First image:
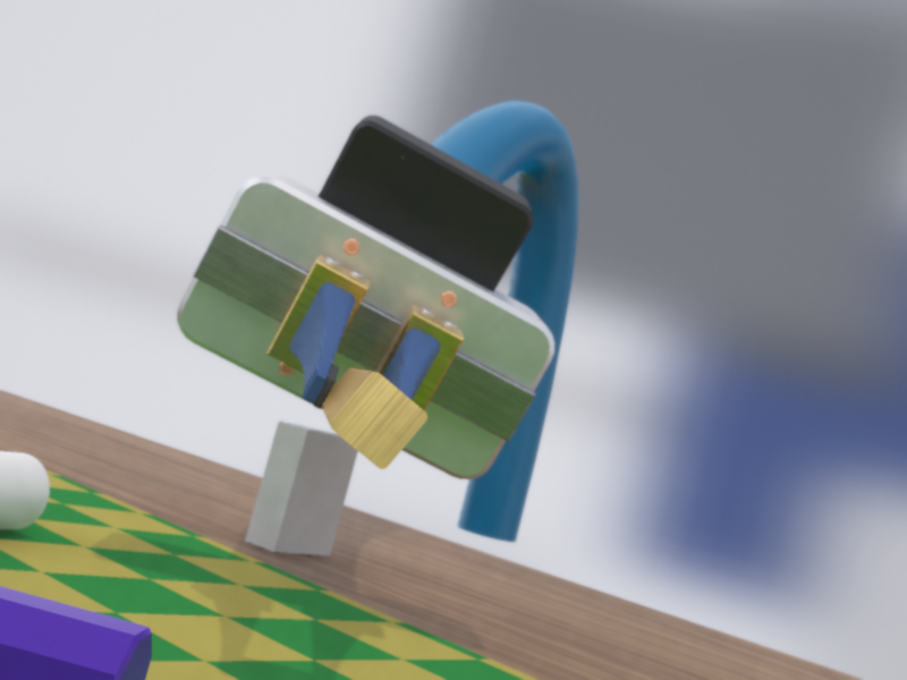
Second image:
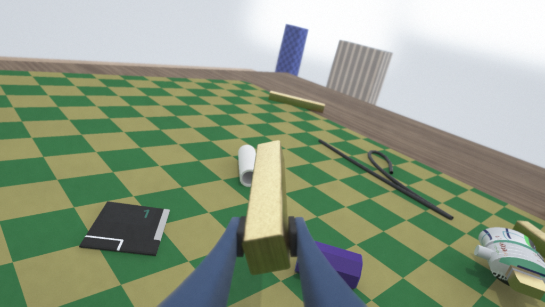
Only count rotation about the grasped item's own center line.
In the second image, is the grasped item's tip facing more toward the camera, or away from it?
Away

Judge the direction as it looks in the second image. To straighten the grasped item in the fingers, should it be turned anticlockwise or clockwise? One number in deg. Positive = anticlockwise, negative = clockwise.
-12
